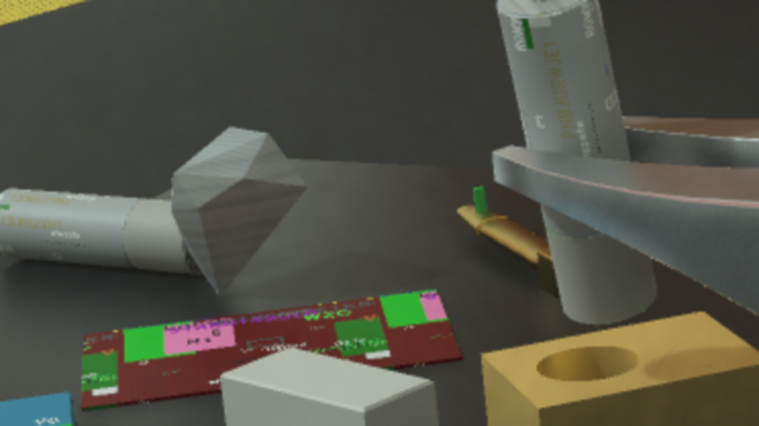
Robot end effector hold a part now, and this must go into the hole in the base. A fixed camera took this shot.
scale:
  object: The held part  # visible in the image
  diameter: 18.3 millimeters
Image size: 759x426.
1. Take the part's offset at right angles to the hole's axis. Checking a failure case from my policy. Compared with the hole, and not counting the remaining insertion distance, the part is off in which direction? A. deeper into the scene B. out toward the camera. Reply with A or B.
B
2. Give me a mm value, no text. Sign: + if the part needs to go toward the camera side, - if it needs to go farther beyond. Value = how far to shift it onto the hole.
-5.8
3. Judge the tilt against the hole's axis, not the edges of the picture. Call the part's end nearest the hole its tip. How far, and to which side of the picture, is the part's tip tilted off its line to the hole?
6° to the right
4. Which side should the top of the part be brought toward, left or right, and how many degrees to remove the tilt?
Right, 6°
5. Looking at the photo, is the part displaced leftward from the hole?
No
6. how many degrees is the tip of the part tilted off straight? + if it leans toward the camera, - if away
-12°
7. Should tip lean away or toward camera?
toward
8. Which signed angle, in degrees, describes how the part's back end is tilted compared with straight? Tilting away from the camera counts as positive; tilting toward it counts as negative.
-12°
